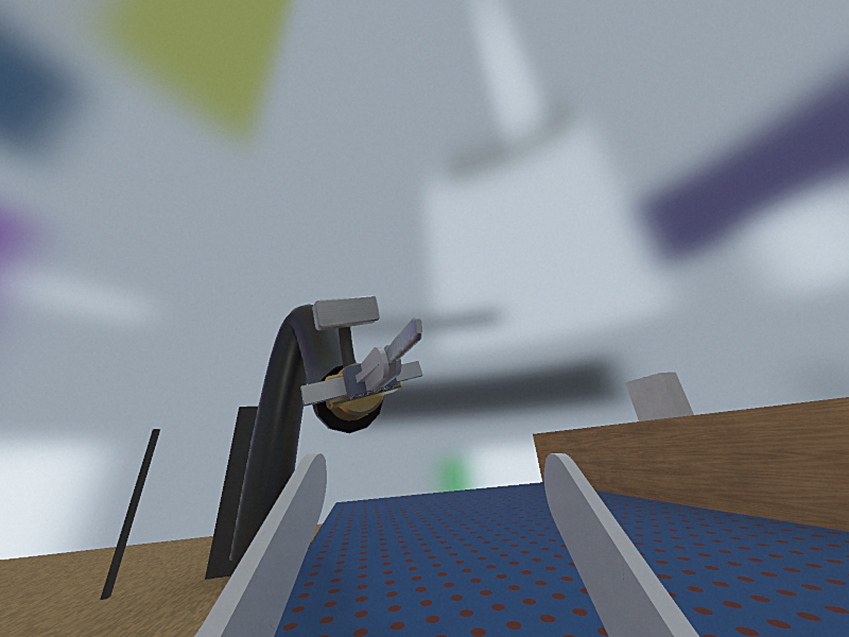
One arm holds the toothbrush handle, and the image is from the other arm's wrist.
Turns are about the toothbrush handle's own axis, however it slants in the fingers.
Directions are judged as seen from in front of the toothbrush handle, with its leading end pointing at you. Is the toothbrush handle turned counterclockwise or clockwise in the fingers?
clockwise
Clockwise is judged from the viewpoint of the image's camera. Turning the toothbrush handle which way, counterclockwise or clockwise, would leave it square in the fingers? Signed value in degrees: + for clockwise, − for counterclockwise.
-15
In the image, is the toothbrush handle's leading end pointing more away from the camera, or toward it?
toward
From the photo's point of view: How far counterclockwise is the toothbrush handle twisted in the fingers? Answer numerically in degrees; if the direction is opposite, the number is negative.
-15
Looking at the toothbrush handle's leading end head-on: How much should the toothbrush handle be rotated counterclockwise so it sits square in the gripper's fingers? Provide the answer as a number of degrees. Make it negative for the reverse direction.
+15
